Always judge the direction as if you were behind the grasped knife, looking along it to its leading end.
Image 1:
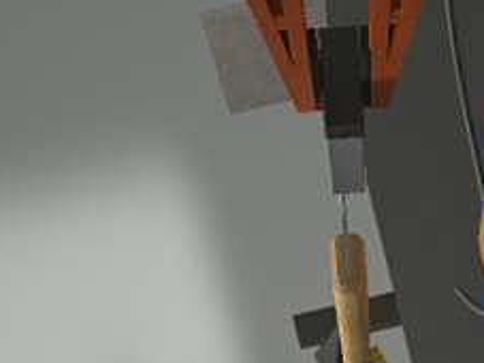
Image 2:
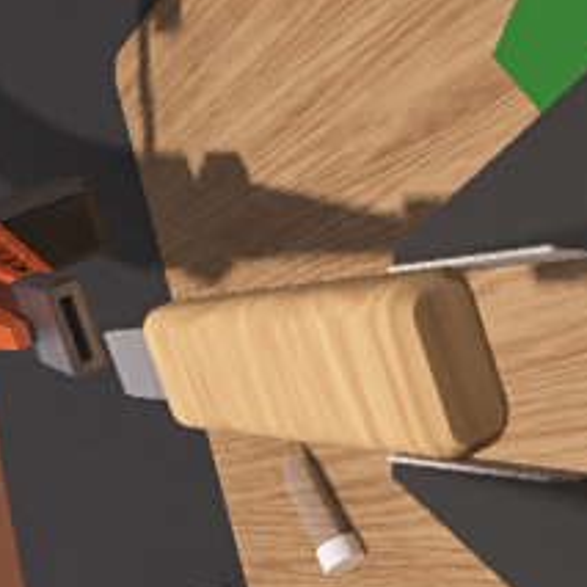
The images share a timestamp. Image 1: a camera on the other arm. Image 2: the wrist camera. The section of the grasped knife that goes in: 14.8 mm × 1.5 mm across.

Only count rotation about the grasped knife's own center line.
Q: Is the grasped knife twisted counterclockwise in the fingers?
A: yes

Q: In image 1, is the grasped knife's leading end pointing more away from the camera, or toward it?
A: toward
